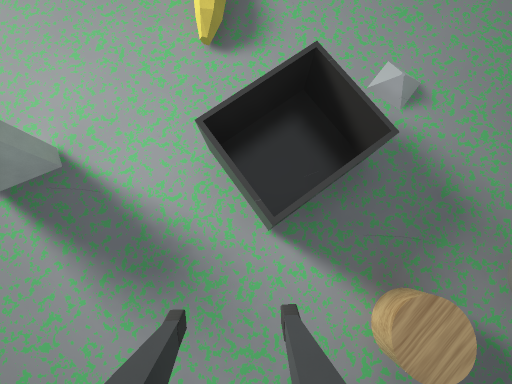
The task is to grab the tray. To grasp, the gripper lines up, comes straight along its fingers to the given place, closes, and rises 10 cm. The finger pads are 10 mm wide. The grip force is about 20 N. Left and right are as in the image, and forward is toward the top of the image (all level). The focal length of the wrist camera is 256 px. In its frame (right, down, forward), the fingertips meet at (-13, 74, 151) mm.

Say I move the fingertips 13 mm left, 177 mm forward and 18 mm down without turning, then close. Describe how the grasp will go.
A finger hits the tray on the way in.

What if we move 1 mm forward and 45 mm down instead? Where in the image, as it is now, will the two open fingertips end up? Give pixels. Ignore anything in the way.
(202, 301) and (275, 298)

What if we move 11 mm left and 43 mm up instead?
(133, 347) and (264, 341)

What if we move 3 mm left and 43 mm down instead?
(197, 303) and (271, 299)

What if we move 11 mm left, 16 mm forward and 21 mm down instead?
(179, 285) and (261, 281)
